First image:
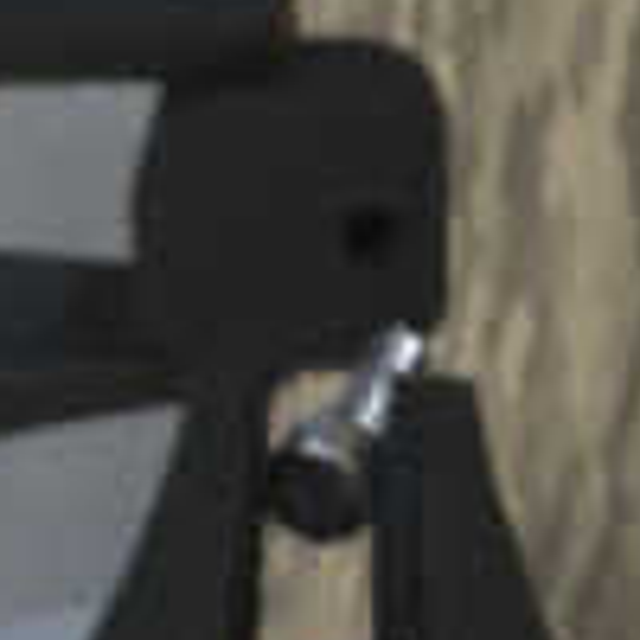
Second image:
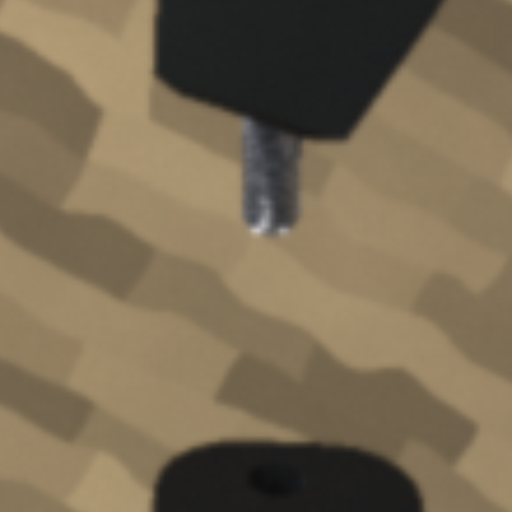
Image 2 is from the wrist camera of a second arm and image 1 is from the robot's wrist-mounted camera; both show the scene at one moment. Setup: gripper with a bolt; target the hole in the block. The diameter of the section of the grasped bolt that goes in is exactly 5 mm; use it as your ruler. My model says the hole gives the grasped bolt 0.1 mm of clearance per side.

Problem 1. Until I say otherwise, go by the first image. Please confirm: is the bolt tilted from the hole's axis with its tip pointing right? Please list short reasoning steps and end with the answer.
Tip at [401, 359]
20 mm back along its center line: [317, 493]
If it were straight, that would be at [394, 508]
The difference has a component of 77.9 px left
At about 15.38 px/mm, that's 77.9 / 15.38 = 5.1 mm
Its rear end leans asin(5.1 / 20) = 15° that way, so its tip points right
So: Yes
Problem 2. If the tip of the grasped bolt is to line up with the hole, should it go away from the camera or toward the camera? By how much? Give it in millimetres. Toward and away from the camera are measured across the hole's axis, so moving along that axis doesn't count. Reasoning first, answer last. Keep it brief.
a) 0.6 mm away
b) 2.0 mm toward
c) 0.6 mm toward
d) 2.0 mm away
The first image: tip at [401, 359], hole at [371, 236]
The second image: tip at [270, 217], hole at [276, 479]
Let g be the gap along the axis, d the offset away from the first image's camera, and s the offset to the right in the first image
s ≈ 2.9 mm
In the first image it looks 8.7 mm out along the axis: 0.43 g + 0.9 d - 0.02 s = 8.7
In the second image it looks 22.0 mm out along the axis: 0.83 g - 0.02 d + 0.56 s = 22.0
Solving: g = 24.5 mm, d = -2.0 mm
So: d
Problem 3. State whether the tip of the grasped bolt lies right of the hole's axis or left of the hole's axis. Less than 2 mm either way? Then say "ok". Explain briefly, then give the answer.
Tip at [401, 359], hole at [371, 236]
Gap along the axis ≈ 24.6 mm
Pushed straight in, it lands at [407, 215]
Its miss has a component of 34.7 px right
Scale that way ≈ 11.99 px/mm
Offset = 34.7 / 11.99 = 2.9 mm
So: Right
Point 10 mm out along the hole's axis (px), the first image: [367, 291]
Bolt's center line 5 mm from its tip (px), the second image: [271, 170]
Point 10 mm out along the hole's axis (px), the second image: [283, 384]
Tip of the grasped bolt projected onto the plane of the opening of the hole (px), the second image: [255, 459]
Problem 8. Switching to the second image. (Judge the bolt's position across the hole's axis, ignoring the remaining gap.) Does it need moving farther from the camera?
No.
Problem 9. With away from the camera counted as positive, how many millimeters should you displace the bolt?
-3.0 mm
